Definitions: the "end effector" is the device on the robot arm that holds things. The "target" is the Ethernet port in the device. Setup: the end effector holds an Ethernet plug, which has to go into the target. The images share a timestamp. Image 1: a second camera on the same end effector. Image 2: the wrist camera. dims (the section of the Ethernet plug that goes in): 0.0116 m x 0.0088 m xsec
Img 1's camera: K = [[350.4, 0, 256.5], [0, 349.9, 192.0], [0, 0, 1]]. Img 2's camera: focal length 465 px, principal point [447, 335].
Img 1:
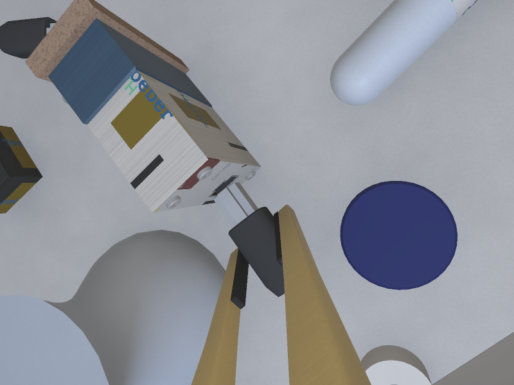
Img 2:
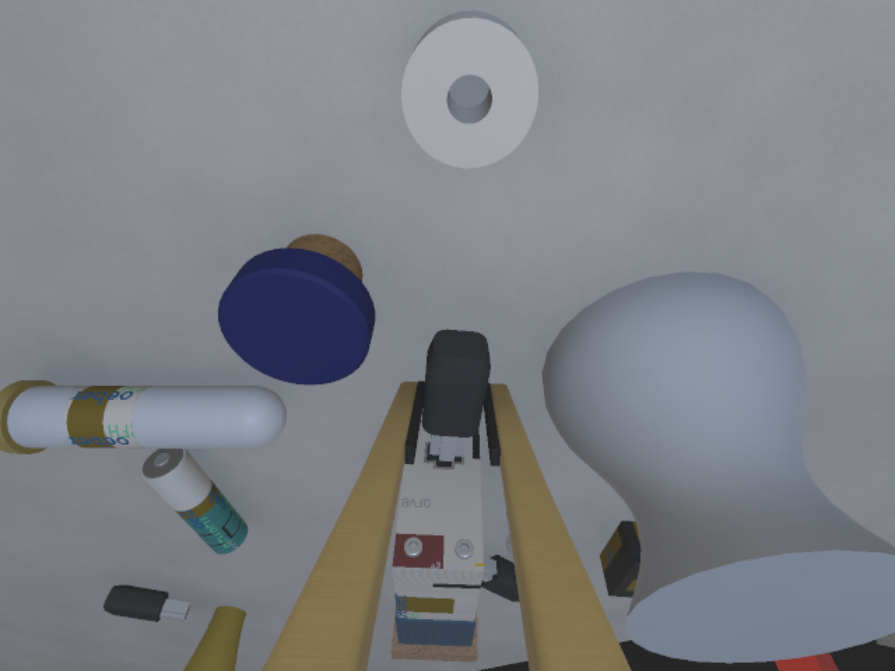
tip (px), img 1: [226, 190]
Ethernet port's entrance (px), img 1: [224, 186]
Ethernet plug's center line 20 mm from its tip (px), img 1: [253, 228]
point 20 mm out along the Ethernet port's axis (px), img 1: [253, 223]
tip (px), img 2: [446, 448]
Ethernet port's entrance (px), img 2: [444, 452]
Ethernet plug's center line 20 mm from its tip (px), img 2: [451, 409]
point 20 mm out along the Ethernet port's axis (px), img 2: [446, 414]
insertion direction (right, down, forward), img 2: [-0.03, 0.77, 0.64]
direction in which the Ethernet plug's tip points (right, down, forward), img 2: [-0.08, 0.77, 0.64]
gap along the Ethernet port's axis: 2 mm
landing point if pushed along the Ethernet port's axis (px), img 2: [446, 451]
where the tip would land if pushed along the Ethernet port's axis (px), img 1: [223, 187]

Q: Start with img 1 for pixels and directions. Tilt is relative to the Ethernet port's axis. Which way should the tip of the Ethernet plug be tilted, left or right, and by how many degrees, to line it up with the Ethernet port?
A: Left, 3 degrees

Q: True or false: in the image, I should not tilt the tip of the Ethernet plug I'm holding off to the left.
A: False

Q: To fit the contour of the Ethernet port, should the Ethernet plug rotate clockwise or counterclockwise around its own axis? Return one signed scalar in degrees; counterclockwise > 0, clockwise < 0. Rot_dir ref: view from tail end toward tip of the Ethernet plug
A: 0

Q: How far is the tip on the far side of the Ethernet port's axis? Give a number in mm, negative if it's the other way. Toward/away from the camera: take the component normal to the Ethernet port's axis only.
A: 1

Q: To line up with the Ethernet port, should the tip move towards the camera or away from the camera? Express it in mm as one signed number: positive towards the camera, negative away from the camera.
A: 1

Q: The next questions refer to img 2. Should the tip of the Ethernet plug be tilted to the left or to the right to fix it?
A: The tip should be tilted to the right.

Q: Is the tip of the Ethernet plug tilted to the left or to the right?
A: The tip is tilted to the left.
